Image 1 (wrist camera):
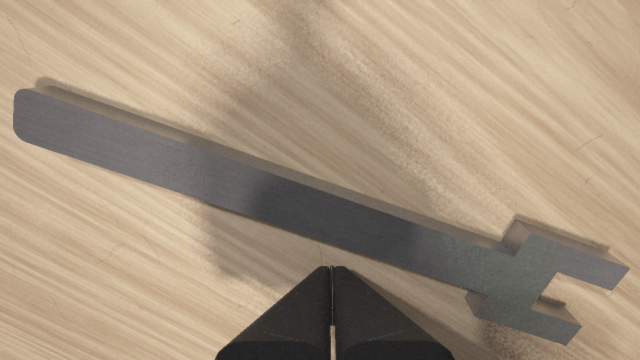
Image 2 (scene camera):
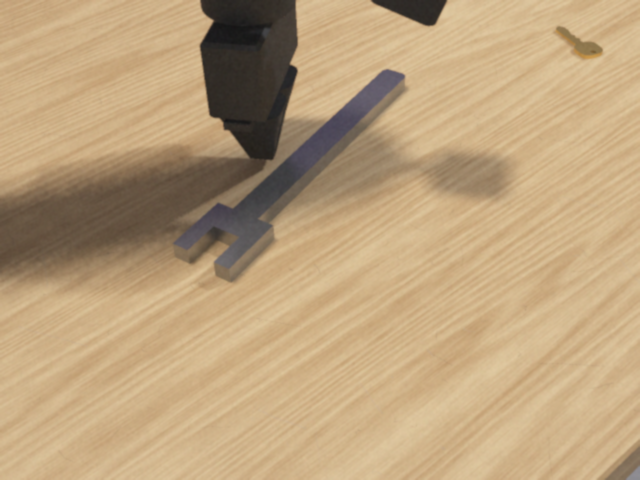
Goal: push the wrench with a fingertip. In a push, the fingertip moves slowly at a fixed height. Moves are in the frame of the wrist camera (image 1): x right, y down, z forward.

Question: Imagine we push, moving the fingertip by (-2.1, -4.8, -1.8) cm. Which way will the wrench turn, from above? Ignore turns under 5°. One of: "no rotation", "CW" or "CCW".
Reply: CW

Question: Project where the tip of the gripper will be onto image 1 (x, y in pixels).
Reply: (276, 166)

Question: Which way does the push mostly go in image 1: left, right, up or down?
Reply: up
